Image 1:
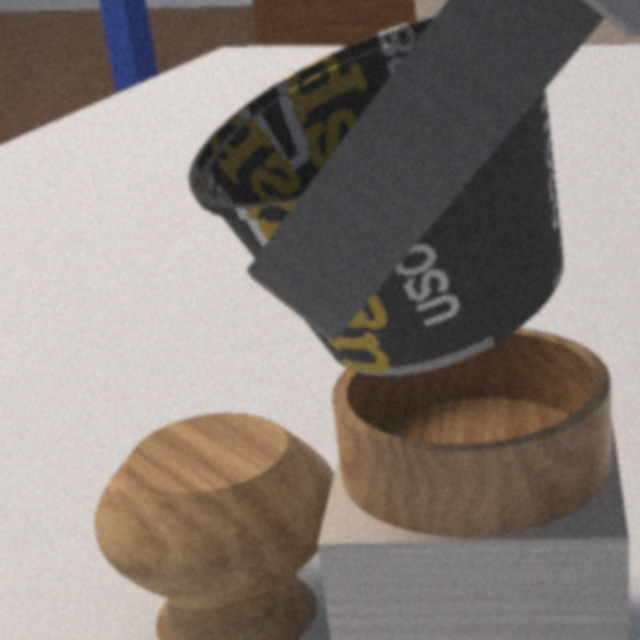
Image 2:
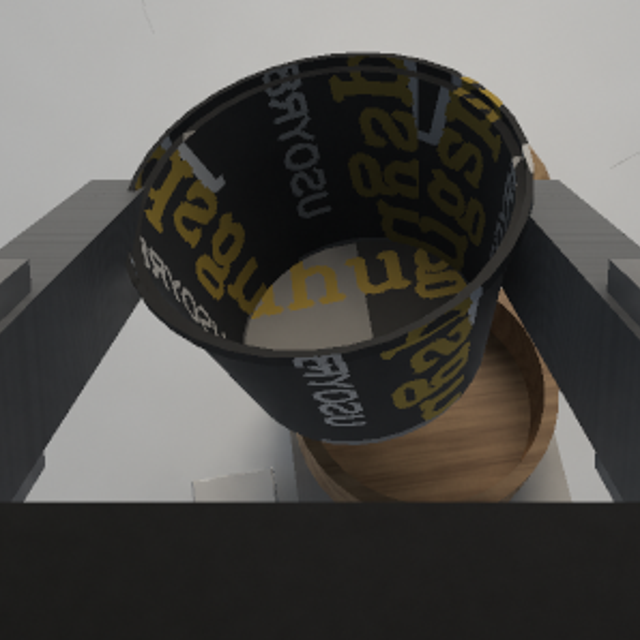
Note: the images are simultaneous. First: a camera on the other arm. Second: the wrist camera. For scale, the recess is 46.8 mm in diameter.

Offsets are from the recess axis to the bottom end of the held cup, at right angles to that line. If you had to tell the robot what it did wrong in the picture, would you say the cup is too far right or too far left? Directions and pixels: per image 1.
I'd say it's too far left.

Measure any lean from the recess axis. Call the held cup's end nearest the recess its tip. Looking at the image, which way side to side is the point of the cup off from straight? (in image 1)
Right

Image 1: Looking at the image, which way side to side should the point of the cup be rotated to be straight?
Left

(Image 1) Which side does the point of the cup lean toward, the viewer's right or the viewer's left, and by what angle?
The viewer's right, 15.8°

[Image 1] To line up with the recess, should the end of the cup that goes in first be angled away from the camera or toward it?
toward

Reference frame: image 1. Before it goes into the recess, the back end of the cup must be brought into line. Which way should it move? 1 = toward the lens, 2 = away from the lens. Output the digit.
2

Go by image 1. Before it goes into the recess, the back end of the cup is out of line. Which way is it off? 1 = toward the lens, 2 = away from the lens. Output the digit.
1

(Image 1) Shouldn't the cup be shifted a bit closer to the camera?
No

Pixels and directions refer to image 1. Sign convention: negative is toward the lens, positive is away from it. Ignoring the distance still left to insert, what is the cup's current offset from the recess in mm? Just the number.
-12.3

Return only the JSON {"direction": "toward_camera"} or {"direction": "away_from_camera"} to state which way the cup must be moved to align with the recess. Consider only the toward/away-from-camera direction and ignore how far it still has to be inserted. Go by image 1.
{"direction": "away_from_camera"}
